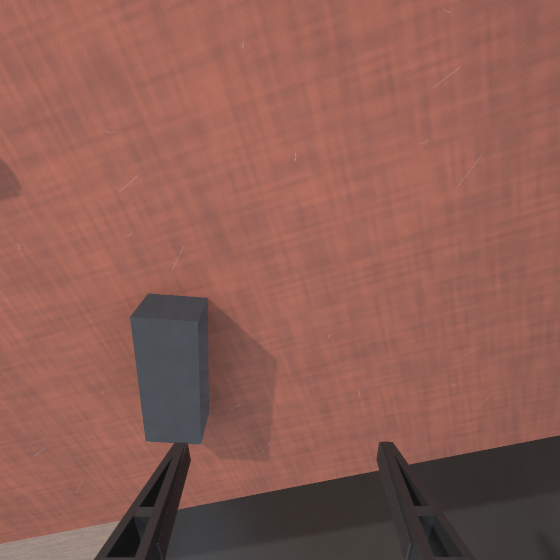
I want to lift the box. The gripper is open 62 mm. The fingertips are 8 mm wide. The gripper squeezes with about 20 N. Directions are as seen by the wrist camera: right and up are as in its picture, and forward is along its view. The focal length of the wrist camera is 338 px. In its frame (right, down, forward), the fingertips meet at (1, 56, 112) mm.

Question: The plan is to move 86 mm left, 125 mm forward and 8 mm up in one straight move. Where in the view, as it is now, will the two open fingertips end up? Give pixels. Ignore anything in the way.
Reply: (115, 349) and (203, 349)

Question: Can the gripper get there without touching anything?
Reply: No.

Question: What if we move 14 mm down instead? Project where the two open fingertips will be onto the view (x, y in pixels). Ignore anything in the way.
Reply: (189, 493) and (377, 492)

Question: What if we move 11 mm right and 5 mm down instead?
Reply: (223, 465) and (411, 464)

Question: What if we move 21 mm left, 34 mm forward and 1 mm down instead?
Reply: (162, 413) and (306, 413)
